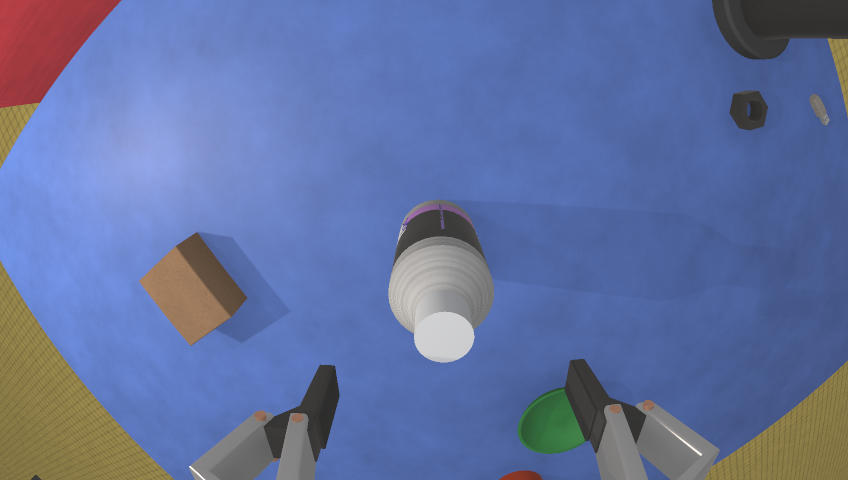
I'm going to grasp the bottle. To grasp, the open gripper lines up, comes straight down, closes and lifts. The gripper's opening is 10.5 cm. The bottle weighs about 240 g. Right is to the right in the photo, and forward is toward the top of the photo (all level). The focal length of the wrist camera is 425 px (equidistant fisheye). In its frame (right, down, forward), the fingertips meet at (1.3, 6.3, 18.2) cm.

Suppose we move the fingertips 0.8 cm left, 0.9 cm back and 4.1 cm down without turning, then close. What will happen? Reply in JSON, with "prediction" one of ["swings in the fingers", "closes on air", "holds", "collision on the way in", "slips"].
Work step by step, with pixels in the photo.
Open fingertips: (339, 347) and (530, 344)
Their height above the table: 12.5 cm
Way in: clear.
The fingers overlap it by 2.5 cm from their tips.
They meet a corner or a slope.
That's too steep for friction to hold.
Answer: {"prediction": "slips"}
